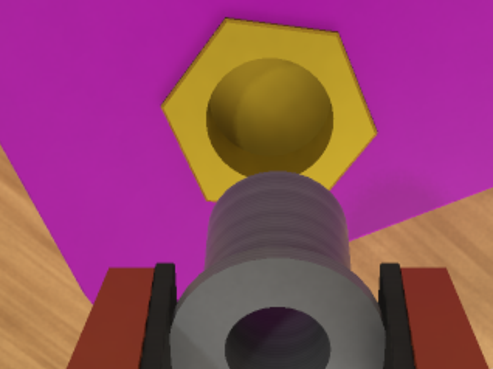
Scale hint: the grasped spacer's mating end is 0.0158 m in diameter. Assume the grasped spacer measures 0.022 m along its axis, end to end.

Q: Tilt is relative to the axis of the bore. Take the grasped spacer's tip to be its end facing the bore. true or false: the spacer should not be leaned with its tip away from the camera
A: false
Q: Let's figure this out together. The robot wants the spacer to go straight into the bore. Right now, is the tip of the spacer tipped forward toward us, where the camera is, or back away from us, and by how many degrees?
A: Forward toward us, 6 degrees.
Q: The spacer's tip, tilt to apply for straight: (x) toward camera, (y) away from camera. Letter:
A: y
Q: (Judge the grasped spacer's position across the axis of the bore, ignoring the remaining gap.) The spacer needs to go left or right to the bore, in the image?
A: Left
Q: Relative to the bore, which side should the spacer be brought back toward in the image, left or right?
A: Left
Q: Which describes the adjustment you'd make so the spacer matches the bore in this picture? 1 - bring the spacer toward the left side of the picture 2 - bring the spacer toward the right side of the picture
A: 1
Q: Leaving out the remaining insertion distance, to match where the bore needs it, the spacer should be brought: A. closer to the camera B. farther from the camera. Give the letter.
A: B
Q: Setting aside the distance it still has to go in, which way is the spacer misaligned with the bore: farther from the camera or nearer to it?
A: Nearer
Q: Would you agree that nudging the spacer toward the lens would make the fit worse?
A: Yes
